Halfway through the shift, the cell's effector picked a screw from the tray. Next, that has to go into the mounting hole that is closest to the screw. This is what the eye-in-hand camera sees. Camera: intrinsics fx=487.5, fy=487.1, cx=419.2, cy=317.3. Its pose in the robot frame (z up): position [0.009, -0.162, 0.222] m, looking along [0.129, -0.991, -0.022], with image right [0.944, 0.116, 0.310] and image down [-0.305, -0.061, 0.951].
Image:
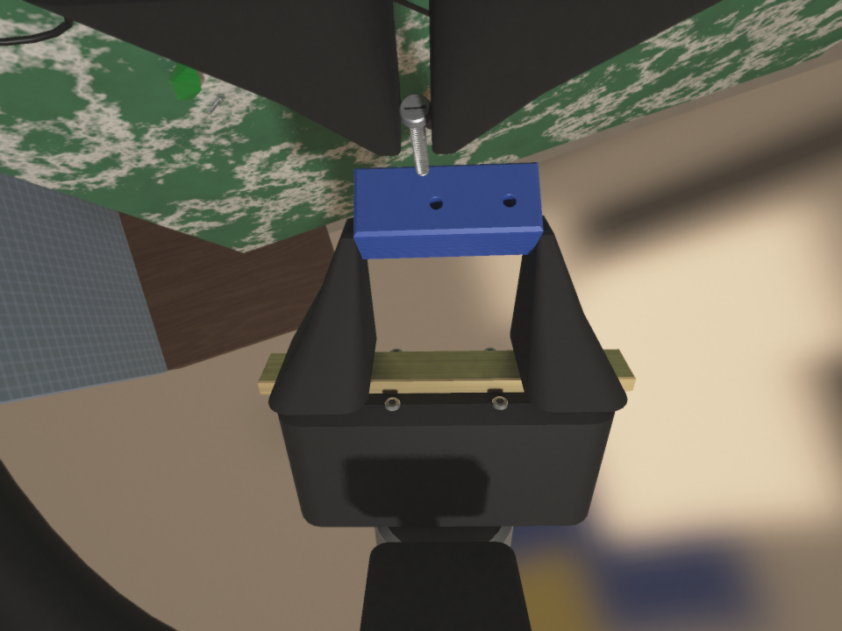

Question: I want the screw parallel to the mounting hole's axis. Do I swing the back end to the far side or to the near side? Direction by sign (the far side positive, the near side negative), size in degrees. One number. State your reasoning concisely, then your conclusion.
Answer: If it were straight, the screw would be seen about 29° from end-on
It's seen about 30° from end-on
Its back end leans 30 - 29 = 1° to the far side, so its leading end points to the near side
Answer: -1
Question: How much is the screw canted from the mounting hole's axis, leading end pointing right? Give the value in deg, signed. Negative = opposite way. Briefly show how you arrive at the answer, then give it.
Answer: Leading end at (422, 170)
20 mm back along its center line: (415, 113)
If it were straight, that would be at (419, 112)
The difference has a component of 4.2 px left
At about 5.6 px/mm, that's 4.2 / 5.6 = 0.8 mm
Its back end leans asin(0.8 / 20) = 2° that way, so its leading end points right
Answer: 2
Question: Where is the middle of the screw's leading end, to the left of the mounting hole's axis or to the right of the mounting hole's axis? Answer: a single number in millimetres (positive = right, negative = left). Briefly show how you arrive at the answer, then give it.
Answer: Leading end at (422, 170), mounting hole at (436, 203)
Gap along the axis ≈ 17.3 mm
Pushed straight in, it lands at (424, 205)
Its miss has a component of 11.9 px left
Scale that way ≈ 3.95 px/mm
Offset = 11.9 / 3.95 = 3.0 mm
Answer: -3.0
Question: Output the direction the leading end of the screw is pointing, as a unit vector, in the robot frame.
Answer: [0.12, -0.97, 0.20]
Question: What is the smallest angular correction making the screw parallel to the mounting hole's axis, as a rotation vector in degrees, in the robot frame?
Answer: [1, 0, -2]
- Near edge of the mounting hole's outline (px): (436, 209)
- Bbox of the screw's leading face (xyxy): [415, 163, 429, 176]
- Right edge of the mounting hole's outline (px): (442, 202)
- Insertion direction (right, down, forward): [0.03, 0.22, 0.98]
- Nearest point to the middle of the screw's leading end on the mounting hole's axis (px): (436, 167)
